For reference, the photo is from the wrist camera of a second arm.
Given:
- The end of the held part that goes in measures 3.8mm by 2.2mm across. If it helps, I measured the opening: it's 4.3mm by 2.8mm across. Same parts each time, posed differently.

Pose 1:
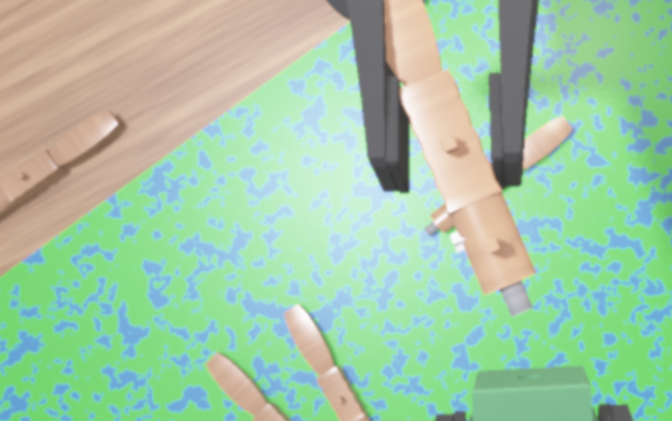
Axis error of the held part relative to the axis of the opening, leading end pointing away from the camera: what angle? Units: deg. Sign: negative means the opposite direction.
-4
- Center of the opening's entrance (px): (531, 376)

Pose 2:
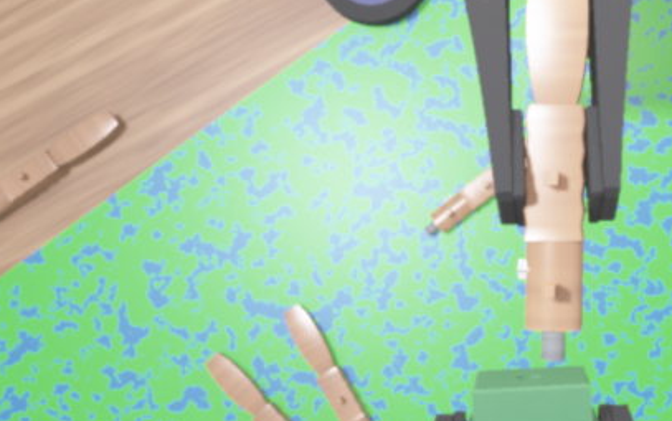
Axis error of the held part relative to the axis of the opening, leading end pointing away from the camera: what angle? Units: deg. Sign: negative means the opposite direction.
0
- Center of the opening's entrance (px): (531, 376)

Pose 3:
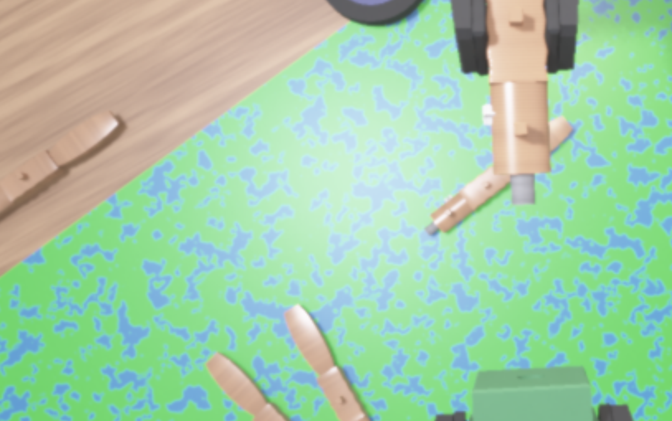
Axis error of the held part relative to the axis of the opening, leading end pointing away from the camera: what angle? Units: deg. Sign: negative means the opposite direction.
0
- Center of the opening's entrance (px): (531, 376)

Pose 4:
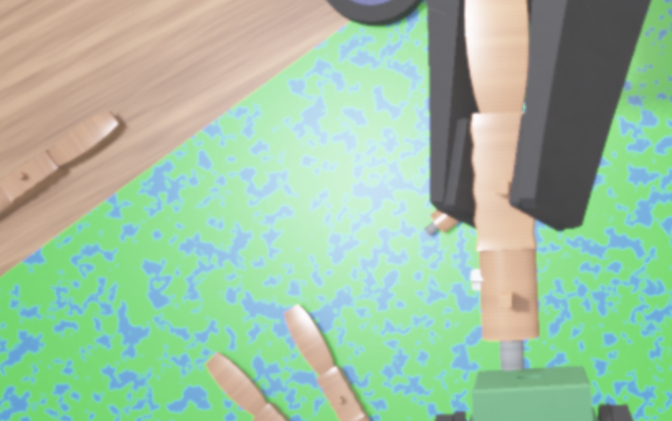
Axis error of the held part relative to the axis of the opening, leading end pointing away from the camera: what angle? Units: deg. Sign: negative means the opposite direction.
0
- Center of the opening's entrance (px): (531, 376)

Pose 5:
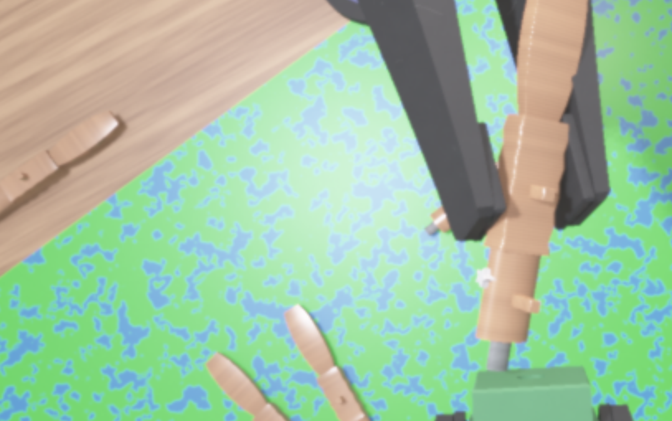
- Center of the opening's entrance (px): (531, 376)

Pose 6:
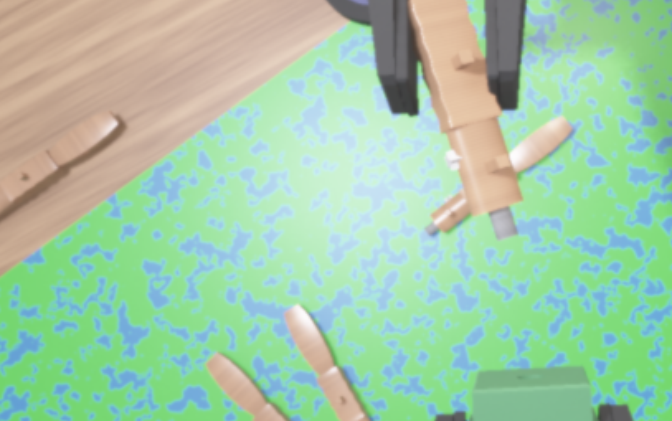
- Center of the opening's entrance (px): (531, 376)

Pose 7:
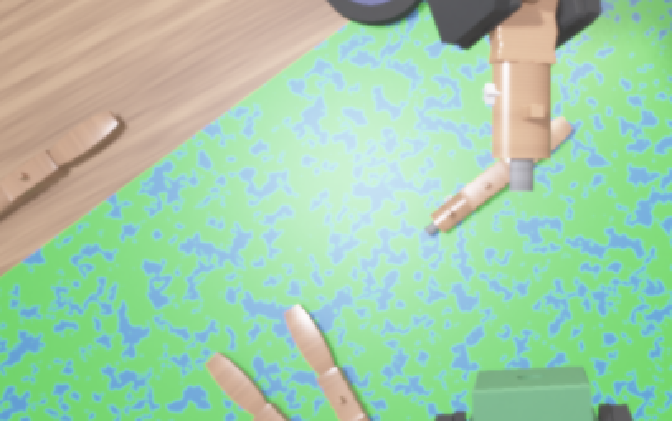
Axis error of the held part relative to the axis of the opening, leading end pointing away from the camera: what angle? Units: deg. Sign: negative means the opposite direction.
1
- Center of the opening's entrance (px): (531, 376)

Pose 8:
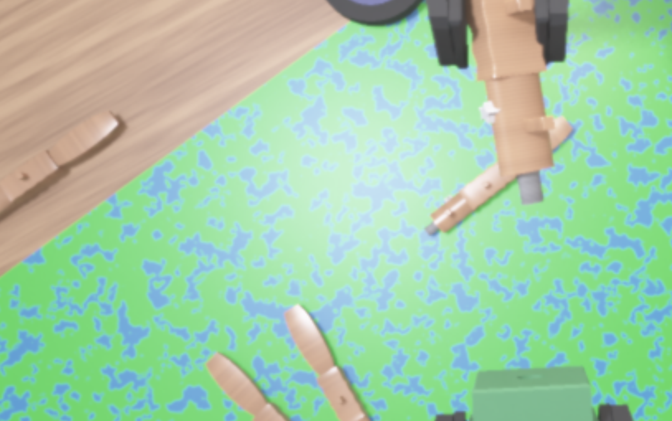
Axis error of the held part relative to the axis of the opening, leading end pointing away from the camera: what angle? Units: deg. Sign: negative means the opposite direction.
5
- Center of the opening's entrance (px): (531, 376)
